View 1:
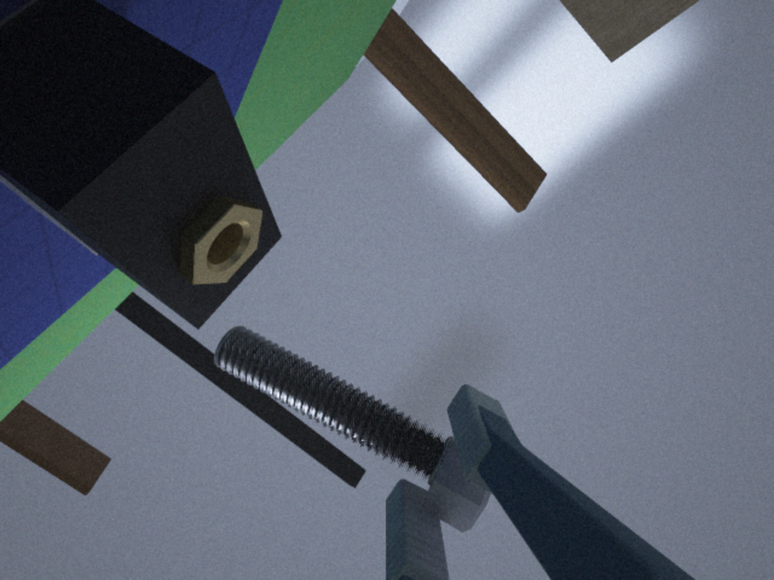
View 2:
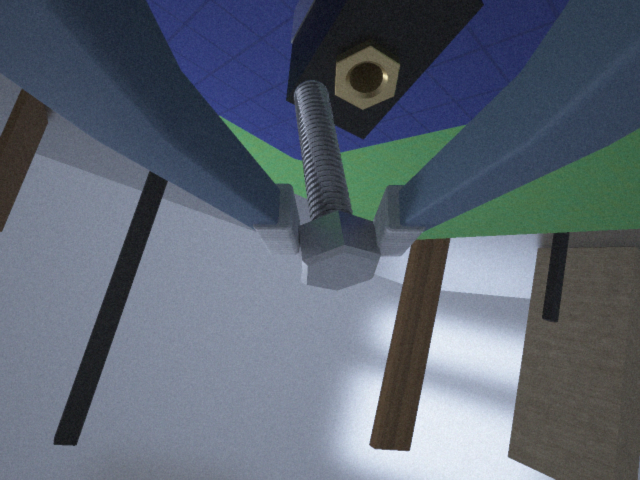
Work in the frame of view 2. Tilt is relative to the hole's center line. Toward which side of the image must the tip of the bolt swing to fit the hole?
Right
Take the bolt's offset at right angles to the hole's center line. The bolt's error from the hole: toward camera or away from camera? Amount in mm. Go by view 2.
Toward camera, 7 mm.
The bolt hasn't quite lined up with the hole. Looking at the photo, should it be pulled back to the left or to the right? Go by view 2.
It should be pulled back to the right.
